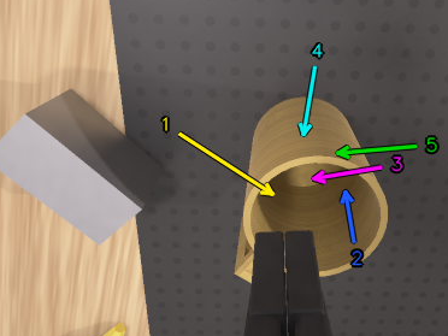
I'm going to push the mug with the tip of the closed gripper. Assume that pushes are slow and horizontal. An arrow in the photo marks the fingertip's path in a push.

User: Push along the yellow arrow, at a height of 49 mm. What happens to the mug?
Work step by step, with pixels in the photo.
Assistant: The push goes from (180, 134) to (272, 193).
In the photo, it goes mostly right.
The center of mass is at (300, 178). Projected to the push's height, it's at (302, 188).
The push's line passes below the center of mass.
Pushing right, below the center of mass, turns it counterclockwise.
Answer: It slides, and turns counterclockwise by about 20° (seen from above).
